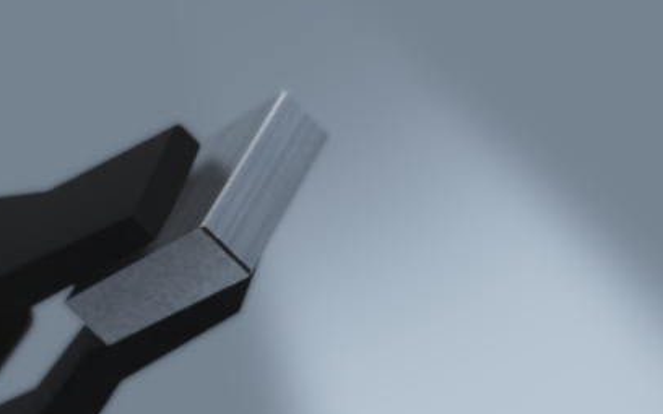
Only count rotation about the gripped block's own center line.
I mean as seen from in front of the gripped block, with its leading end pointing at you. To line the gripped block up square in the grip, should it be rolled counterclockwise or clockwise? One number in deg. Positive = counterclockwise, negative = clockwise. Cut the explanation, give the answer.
3.9

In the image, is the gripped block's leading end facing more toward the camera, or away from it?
toward

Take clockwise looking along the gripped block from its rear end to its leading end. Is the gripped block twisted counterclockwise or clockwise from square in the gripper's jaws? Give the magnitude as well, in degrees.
counterclockwise, 3.9 degrees
